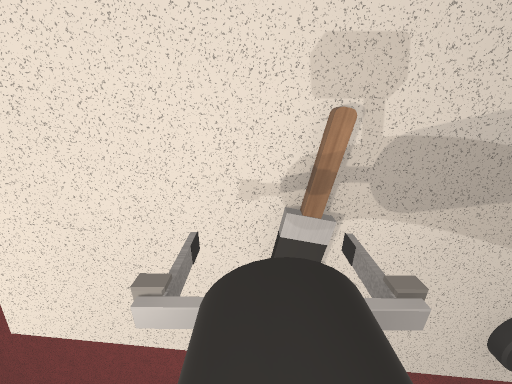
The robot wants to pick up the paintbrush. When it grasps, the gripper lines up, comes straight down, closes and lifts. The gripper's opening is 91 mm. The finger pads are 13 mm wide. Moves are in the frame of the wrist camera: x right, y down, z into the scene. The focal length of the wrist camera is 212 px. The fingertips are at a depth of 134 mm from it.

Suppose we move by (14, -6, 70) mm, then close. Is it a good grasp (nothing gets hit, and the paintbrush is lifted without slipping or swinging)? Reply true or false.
false

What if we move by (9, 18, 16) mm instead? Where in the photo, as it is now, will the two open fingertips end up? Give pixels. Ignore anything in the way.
(217, 259) and (345, 261)

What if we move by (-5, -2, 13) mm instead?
(197, 232) and (328, 234)

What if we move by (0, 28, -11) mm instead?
(194, 293) and (350, 294)

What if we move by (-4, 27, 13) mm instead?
(198, 275) and (329, 276)
